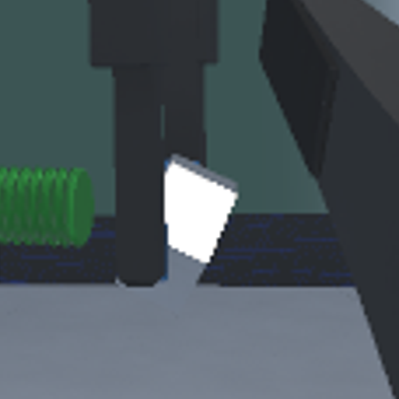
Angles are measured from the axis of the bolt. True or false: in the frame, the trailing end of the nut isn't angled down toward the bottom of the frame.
False
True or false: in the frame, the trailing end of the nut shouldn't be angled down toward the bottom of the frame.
True
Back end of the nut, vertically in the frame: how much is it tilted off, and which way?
24°, down
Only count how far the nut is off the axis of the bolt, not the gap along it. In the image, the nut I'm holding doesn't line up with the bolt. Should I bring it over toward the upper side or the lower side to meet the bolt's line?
upper
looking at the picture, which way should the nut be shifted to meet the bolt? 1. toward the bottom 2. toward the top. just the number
2
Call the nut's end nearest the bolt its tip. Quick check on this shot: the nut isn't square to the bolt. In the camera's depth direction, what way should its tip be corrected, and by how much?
Away from the camera, 15°
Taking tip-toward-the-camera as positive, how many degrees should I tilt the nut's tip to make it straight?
-15 degrees
